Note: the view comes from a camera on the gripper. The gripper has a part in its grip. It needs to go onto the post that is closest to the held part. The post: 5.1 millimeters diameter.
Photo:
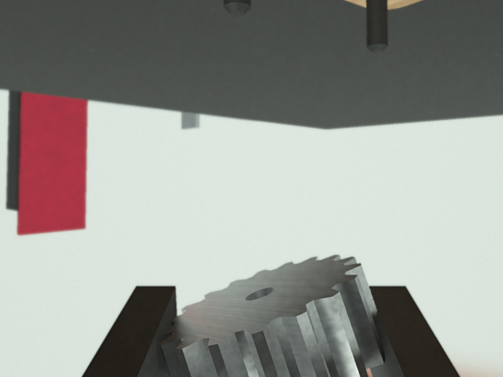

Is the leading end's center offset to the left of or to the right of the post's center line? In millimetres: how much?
right, 4 mm
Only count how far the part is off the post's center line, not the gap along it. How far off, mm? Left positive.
-4 mm
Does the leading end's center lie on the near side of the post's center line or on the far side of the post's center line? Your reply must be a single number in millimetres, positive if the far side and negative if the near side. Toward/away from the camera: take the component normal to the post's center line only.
0
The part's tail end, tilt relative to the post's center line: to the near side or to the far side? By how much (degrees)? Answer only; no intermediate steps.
near side, 1°
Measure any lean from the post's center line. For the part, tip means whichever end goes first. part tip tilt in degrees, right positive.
-19
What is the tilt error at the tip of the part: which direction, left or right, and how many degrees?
Left, 19°
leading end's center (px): (259, 293)
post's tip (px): (237, 13)
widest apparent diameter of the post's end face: 15 px
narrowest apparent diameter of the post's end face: 6 px
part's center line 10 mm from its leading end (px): (277, 348)
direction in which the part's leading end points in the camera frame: [-0.32, -0.95, 0.04]
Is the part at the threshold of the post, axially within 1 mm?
no
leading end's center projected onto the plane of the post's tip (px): (260, 13)
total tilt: 19°
